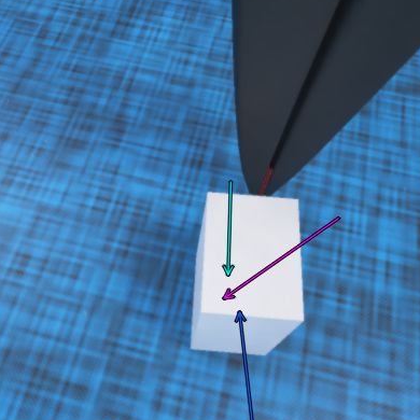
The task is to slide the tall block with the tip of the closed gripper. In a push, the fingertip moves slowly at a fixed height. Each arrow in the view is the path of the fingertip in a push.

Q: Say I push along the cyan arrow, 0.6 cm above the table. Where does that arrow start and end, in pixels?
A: From [230, 181] to [228, 274]

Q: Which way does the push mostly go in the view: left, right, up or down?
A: down

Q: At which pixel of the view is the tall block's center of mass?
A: [239, 281]

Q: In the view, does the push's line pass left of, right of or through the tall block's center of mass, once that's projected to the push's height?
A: Through it

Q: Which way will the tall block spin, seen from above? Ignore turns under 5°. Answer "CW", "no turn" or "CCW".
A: no turn
